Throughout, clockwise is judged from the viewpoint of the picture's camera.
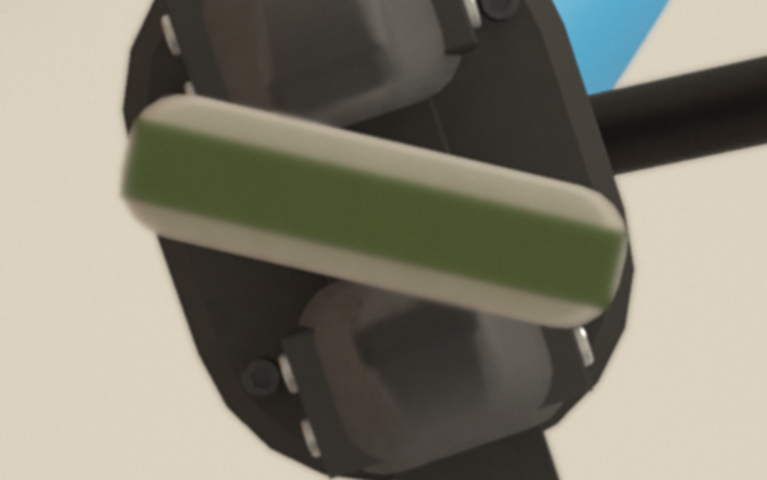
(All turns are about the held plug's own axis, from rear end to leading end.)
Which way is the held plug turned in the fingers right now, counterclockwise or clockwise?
Clockwise

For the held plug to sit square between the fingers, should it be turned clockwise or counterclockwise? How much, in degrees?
31.8° counterclockwise
